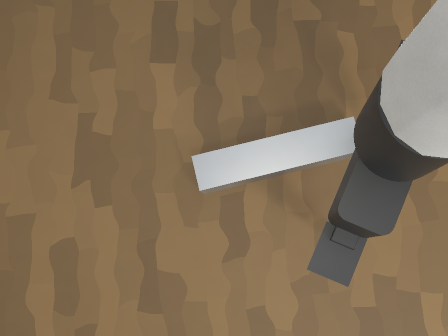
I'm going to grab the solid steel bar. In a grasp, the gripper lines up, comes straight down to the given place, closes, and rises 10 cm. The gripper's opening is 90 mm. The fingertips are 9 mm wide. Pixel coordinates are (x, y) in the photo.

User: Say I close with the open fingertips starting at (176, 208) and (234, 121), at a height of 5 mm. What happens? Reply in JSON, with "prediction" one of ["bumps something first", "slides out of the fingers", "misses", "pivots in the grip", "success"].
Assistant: {"prediction": "slides out of the fingers"}
